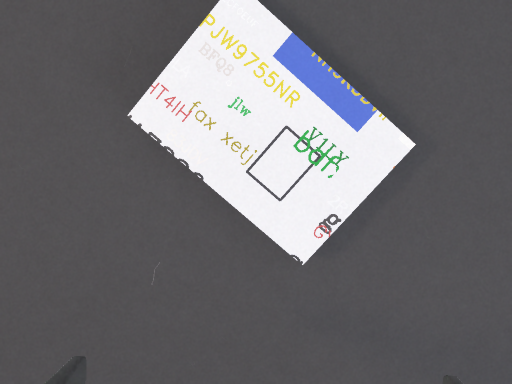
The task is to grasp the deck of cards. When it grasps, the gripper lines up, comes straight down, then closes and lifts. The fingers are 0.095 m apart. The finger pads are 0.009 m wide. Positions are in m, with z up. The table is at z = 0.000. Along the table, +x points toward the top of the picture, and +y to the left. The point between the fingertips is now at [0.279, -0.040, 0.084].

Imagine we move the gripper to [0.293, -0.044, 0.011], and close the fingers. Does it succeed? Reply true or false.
false
